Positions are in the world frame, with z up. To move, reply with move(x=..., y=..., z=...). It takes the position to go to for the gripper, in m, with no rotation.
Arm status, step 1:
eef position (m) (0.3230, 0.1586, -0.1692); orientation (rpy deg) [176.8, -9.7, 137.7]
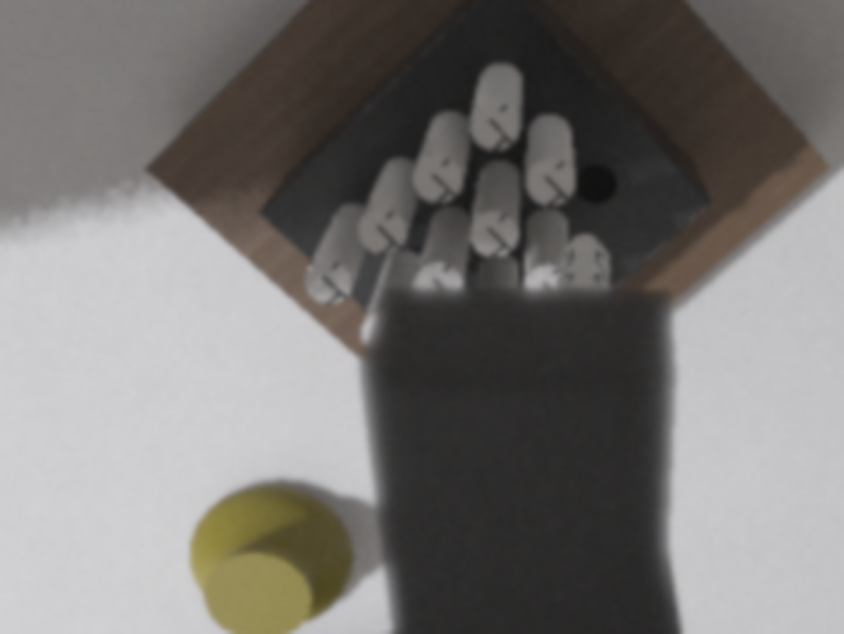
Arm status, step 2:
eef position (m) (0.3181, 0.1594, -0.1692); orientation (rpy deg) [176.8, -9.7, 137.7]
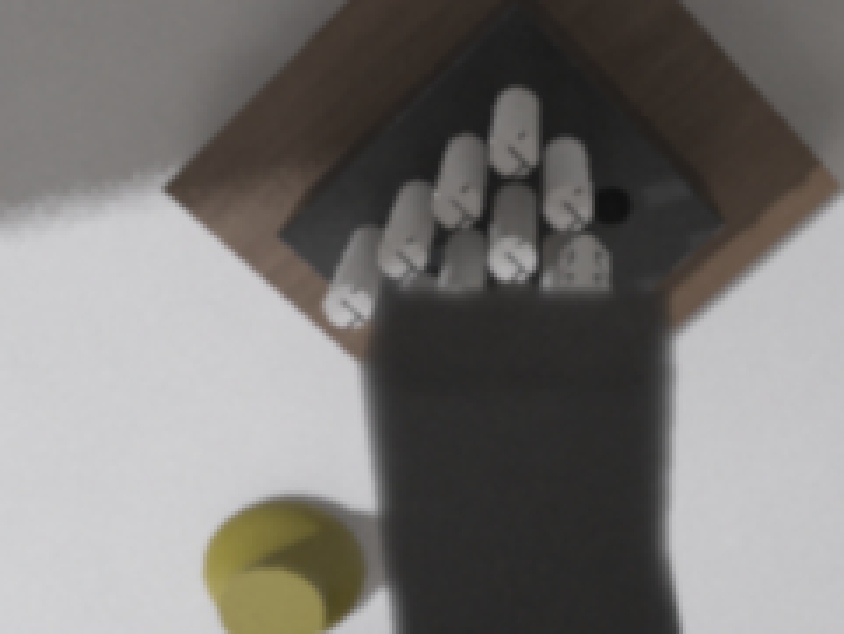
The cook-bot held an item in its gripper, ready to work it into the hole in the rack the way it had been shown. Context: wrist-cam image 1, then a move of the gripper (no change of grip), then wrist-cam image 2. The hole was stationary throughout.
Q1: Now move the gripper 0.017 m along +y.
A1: move(x=0.3181, y=0.1764, z=-0.1692)
